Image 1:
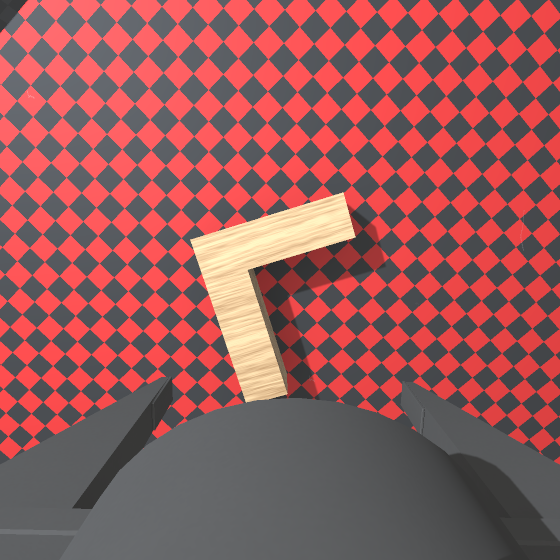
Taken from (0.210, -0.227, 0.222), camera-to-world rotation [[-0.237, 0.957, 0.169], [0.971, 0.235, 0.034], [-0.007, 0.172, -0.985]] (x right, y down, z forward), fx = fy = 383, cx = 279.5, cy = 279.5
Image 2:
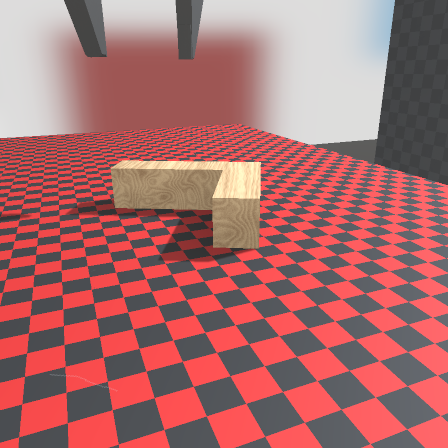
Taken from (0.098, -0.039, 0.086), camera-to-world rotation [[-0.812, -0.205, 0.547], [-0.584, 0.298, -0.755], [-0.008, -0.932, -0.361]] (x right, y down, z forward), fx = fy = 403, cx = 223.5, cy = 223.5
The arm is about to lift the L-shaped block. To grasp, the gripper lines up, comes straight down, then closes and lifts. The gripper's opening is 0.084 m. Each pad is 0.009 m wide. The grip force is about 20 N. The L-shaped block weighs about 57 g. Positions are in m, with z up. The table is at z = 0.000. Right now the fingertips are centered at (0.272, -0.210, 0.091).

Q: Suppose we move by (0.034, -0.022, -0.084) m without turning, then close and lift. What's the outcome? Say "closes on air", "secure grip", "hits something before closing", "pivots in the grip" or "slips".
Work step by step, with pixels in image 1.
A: Open fingertips: (165, 367) and (305, 370)
Their height above the table: 0.007 m
Way in: clear.
The fingers overlap it by 0.020 m from their tips.
Width at the pads: 0.024 m
Once gripped, the pads press on it about 5° from head-on.
Weight: about 57 g
Center of mass: (261, 282), 0.054 m horizontally from the middle of where it's gripped
The pads can hold that.
Answer: secure grip
